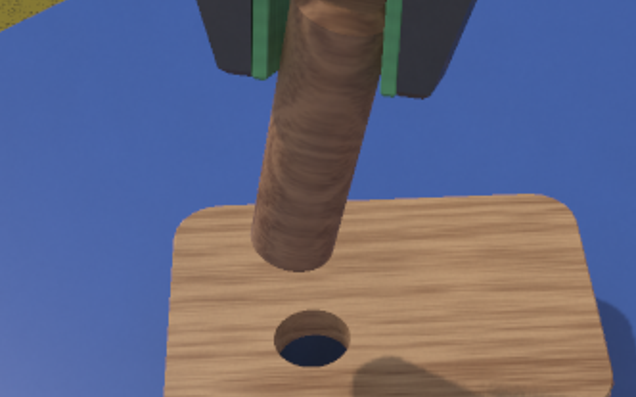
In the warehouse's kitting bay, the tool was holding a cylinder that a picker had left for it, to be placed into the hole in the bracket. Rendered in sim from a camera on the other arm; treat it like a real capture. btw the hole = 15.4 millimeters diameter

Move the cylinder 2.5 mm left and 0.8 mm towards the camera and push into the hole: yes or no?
No. That move goes the wrong way. Tilt the cylinder's top 13° left and 4° away from the camera, pivoting on its tip. Shift the cylinder 2.5 mm right and 0.8 mm towards the camera. Then push it straight in.
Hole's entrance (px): [312, 338]
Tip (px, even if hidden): [290, 247]
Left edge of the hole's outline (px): [273, 341]
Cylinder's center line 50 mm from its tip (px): [343, 9]
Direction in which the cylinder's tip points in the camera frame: [-0.24, 0.51, 0.82]
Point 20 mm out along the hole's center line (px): [306, 265]
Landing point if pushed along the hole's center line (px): [299, 335]
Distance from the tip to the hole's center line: 2.6 mm
